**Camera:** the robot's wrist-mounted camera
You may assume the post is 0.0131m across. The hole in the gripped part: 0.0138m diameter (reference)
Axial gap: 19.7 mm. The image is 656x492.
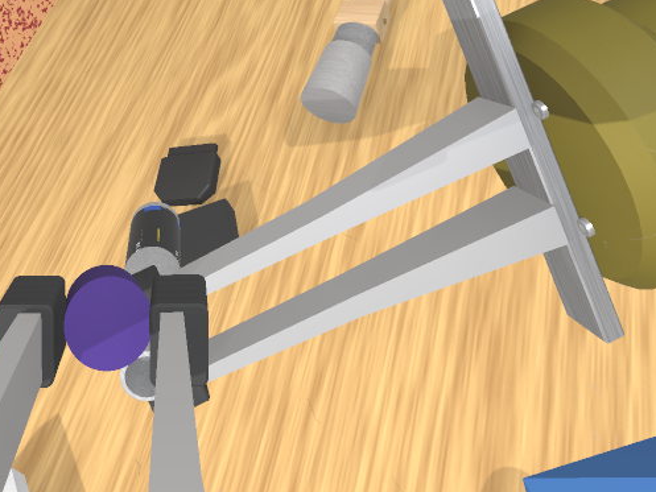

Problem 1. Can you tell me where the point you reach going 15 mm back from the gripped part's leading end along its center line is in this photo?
(107,318)

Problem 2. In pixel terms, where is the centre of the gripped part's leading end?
(104,305)

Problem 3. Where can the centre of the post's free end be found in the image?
(146,377)

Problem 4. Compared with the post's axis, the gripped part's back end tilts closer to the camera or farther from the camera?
closer

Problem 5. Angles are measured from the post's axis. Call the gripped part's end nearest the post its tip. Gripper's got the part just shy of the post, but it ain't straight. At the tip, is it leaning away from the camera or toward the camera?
Away

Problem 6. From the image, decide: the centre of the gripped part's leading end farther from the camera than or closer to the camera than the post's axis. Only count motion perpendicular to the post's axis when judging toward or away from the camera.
closer

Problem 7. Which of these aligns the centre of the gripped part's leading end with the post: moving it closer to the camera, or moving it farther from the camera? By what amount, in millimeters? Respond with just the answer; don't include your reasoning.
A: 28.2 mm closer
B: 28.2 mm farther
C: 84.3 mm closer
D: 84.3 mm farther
B

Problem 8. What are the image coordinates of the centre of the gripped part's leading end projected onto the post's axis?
(143,432)

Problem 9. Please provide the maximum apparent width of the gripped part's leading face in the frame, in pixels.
83 px

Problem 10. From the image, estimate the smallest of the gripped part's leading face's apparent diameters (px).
77 px

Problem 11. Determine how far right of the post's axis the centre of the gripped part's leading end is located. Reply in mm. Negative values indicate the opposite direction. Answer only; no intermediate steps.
-11.1

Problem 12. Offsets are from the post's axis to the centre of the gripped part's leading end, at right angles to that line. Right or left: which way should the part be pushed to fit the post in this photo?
It should be pushed to the right.

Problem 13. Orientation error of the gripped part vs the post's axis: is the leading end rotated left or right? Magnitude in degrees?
left, 5°

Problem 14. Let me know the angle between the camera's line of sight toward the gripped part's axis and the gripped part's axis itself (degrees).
9°

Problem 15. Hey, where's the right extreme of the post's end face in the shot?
(173,379)

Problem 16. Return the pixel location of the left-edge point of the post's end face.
(119,374)

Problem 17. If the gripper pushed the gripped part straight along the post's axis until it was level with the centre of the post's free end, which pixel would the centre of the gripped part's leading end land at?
(112,263)

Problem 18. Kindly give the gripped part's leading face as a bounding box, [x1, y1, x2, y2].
[65, 264, 143, 347]

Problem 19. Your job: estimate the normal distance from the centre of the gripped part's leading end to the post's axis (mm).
30.3 mm
